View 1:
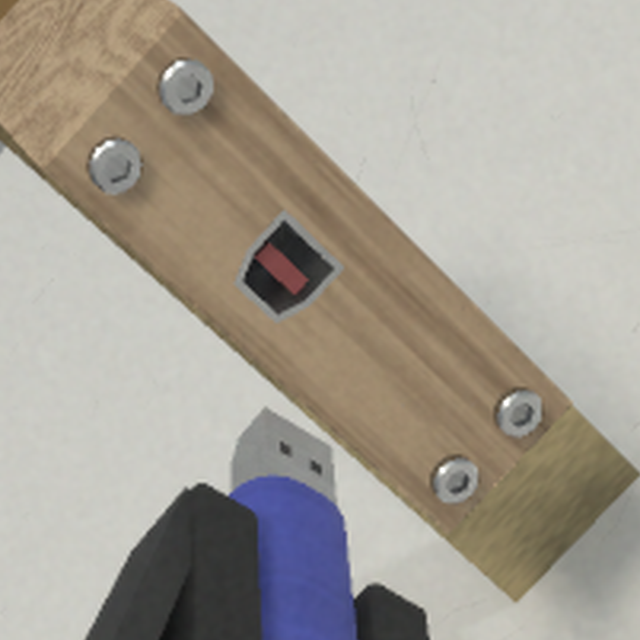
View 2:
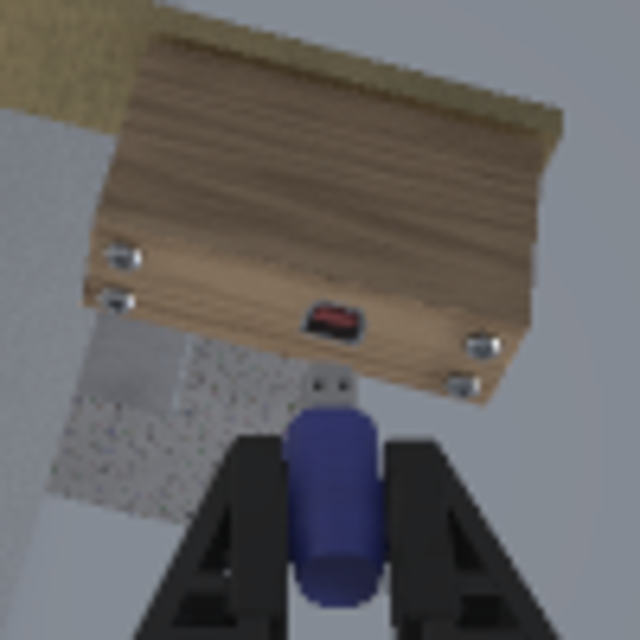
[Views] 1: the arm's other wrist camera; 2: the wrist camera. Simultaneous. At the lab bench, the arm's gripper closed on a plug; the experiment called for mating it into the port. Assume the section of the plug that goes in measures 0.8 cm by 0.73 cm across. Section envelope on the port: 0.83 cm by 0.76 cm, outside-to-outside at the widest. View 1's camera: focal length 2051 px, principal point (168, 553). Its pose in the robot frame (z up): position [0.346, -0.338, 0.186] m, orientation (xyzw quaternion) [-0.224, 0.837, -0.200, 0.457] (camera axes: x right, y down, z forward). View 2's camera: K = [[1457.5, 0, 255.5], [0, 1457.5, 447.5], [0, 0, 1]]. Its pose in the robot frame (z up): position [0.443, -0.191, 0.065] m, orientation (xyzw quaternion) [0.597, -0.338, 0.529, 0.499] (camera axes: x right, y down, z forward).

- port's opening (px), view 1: (284, 271)
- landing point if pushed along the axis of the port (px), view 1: (205, 370)

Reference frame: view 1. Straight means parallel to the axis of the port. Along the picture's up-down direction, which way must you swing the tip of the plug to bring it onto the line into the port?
Downward

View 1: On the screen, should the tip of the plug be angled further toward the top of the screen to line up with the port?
No
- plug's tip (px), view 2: (328, 384)

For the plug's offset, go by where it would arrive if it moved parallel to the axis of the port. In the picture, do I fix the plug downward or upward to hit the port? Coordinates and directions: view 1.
Fix it upward in the picture.

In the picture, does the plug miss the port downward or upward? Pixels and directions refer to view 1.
It misses downward in the picture.
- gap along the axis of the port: 22 mm
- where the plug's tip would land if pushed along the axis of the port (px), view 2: (349, 265)

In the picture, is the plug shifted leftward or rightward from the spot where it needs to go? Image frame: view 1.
It's shifted leftward.

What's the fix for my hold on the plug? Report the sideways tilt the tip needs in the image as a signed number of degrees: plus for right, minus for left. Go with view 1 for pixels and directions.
-17°

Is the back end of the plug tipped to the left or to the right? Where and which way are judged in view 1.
left
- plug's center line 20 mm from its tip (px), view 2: (333, 473)

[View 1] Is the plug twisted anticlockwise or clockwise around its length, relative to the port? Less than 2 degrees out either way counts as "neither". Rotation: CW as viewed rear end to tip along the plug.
anticlockwise

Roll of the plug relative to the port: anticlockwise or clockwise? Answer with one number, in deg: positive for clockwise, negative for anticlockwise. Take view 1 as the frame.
-12
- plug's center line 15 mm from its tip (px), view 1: (281, 543)
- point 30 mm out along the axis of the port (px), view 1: (395, 372)
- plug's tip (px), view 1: (276, 451)
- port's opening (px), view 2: (335, 322)
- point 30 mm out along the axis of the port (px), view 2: (306, 483)
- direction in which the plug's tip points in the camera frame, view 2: [0.01, -0.60, 0.80]

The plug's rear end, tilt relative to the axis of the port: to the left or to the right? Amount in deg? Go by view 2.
7 degrees right

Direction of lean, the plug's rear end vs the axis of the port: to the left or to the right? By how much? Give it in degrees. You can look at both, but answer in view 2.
7 degrees right
